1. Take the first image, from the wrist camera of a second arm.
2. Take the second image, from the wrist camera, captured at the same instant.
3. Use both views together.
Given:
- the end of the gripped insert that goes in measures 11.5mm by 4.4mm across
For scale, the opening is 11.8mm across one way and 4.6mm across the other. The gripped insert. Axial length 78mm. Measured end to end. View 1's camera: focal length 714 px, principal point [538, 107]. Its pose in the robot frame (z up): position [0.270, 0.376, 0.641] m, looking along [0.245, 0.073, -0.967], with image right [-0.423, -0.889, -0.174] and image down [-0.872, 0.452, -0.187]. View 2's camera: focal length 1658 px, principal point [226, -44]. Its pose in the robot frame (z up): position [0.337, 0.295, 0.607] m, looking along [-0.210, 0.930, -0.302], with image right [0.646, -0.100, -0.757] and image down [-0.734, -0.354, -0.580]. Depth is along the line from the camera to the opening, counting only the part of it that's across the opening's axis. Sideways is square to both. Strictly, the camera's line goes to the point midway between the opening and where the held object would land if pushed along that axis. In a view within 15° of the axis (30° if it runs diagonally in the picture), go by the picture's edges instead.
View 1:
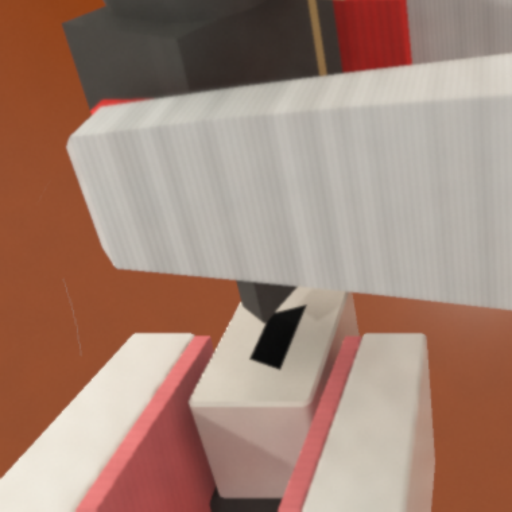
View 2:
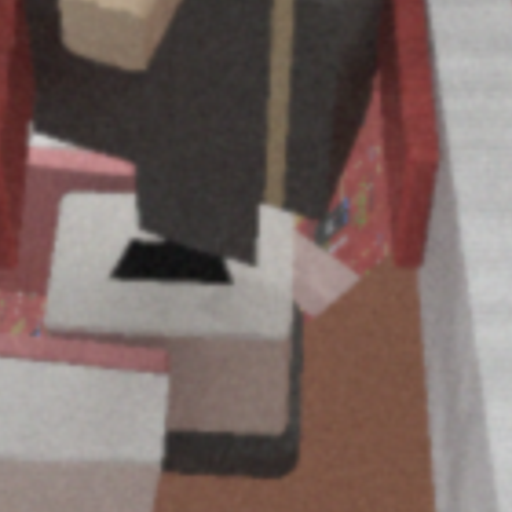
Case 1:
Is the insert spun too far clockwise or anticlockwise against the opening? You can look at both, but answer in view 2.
clockwise
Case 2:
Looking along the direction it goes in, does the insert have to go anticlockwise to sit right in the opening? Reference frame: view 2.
Yes
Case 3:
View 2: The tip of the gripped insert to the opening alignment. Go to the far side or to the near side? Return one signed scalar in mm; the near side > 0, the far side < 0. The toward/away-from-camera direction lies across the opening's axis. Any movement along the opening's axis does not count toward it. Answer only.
0
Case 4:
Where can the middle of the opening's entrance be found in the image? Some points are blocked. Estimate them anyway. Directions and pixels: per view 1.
[277, 335]
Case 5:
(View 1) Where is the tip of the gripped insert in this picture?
[276, 292]
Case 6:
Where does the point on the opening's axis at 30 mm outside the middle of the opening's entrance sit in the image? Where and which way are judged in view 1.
[232, 142]
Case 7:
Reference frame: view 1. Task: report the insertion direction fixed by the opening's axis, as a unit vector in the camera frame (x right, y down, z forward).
[0.00, 0.88, 0.47]
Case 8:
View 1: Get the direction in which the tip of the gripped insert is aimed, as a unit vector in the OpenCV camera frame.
[0.00, 0.89, 0.46]
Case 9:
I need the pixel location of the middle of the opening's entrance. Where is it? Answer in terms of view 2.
[172, 261]
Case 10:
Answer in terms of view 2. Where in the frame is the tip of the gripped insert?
[205, 230]
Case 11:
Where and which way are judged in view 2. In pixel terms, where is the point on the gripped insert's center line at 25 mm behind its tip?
[204, 52]
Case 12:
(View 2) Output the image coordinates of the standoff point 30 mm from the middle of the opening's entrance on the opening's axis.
[163, 51]
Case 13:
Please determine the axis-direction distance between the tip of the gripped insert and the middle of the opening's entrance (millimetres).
5 mm
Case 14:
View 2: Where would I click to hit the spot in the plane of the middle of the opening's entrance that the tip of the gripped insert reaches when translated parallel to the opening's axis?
[206, 260]
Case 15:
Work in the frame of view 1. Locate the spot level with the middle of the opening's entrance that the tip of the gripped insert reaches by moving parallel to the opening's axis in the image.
[282, 318]
